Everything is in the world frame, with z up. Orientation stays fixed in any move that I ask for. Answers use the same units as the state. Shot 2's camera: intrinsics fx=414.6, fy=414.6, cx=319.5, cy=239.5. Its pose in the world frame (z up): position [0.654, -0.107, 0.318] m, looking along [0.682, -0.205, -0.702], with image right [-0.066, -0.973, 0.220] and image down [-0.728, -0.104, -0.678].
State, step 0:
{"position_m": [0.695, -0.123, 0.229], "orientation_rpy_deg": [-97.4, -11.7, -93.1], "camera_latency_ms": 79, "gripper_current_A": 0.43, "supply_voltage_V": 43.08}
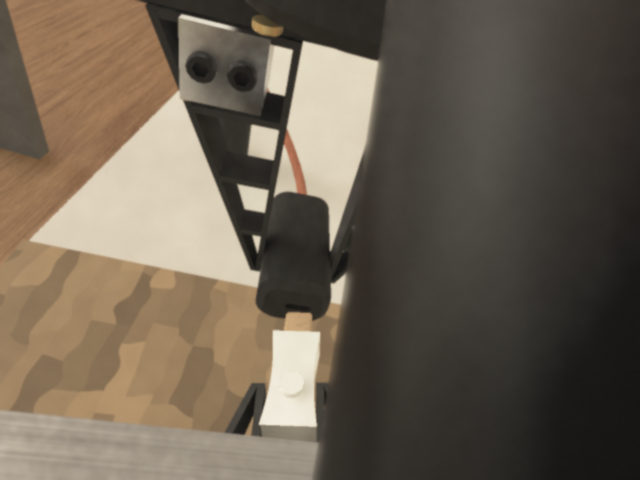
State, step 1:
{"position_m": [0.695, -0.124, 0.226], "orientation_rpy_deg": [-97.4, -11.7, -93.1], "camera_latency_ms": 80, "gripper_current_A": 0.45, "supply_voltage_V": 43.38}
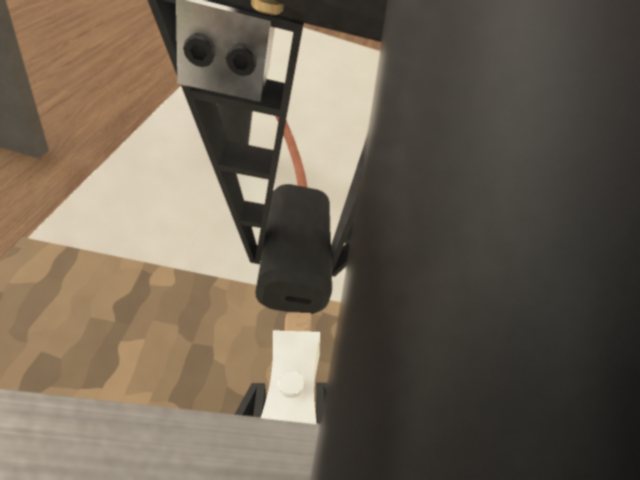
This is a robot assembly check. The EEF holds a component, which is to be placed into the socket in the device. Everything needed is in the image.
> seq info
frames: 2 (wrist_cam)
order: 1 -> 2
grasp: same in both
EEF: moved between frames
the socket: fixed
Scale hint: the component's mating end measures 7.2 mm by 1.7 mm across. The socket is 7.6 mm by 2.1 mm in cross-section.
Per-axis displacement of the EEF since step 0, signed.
[0.000, -0.001, -0.003]
